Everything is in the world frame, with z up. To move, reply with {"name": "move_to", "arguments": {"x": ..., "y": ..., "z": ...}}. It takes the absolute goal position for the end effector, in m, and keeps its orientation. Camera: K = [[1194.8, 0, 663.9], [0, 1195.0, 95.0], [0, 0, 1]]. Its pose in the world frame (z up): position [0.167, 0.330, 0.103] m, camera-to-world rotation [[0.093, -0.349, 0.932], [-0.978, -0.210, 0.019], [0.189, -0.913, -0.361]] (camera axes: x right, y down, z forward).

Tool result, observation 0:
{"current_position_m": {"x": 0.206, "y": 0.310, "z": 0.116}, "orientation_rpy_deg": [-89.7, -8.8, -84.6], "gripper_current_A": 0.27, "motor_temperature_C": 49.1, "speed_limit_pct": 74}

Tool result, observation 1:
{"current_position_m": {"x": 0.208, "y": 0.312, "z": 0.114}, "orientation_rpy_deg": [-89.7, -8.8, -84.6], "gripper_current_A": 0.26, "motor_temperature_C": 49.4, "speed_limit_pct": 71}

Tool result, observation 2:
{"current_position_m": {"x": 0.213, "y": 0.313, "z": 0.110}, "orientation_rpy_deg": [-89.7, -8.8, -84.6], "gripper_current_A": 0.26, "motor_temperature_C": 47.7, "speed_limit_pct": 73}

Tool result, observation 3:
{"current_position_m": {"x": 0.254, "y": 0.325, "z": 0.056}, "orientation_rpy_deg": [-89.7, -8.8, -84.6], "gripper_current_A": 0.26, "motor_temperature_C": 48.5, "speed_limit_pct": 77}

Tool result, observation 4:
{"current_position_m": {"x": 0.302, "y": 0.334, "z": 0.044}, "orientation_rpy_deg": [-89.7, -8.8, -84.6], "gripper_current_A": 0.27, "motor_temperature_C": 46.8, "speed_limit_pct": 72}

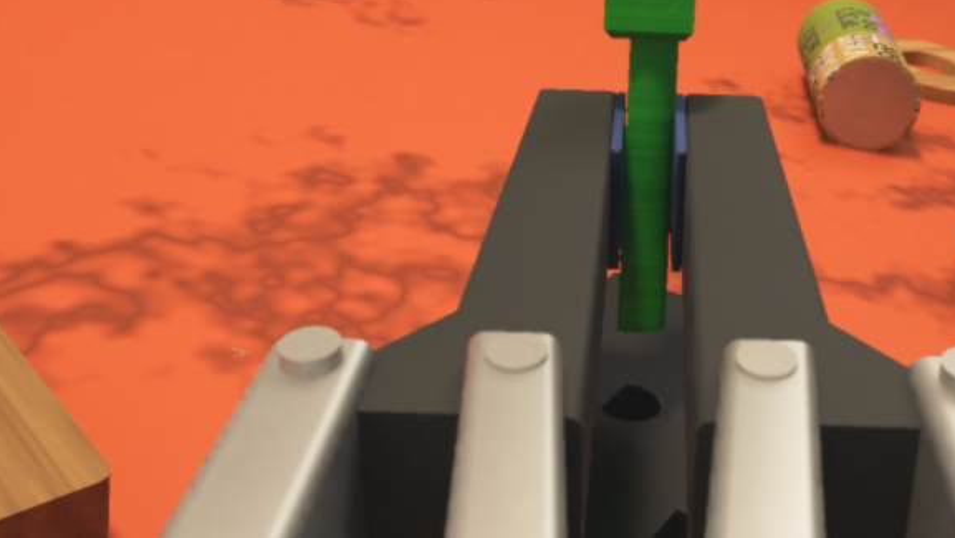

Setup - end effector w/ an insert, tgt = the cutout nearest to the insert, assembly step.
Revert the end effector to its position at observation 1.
{"name": "move_to", "arguments": {"x": 0.208, "y": 0.312, "z": 0.114}}

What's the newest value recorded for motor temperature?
46.8 C

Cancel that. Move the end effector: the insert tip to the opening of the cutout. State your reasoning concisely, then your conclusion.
Now at {"x": 0.302, "y": 0.334, "z": 0.044}
Move by {"x": 0.000, "y": -0.001, "z": -0.011}
x: 0.302 + 0.000 = 0.302
y: 0.334 - 0.001 = 0.333
z: 0.044 - 0.011 = 0.033
Answer: {"name": "move_to", "arguments": {"x": 0.302, "y": 0.333, "z": 0.033}}
